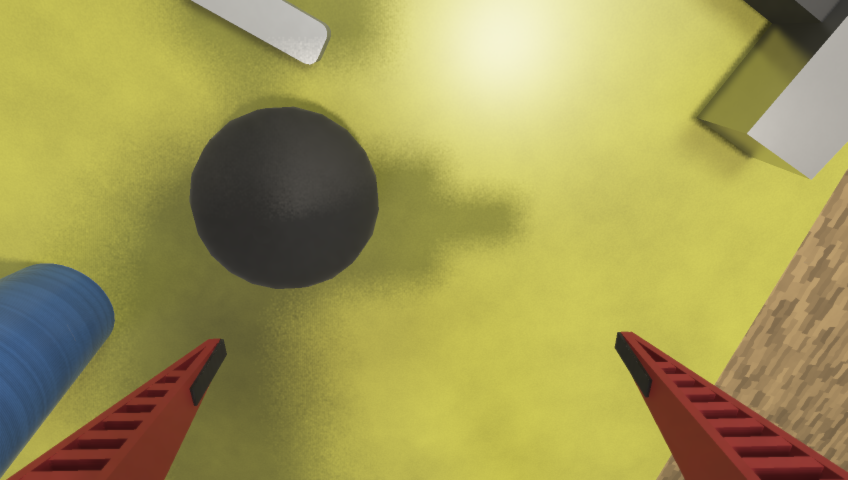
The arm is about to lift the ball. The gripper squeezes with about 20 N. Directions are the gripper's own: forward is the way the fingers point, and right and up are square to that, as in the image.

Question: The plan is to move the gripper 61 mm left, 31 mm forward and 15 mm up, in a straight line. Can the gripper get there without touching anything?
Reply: Yes

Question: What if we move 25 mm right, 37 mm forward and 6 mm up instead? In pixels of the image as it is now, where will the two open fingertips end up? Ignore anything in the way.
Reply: [348, 253] and [652, 248]

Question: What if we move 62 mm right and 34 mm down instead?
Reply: [481, 447] and [826, 440]

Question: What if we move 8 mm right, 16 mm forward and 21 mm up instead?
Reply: [264, 239] and [634, 233]

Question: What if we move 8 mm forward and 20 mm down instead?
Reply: [249, 390] and [593, 384]

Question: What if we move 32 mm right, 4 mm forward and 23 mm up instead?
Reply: [358, 250] and [765, 244]

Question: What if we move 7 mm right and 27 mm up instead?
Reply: [236, 243] and [666, 236]

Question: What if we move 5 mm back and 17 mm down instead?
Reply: [229, 418] and [613, 410]
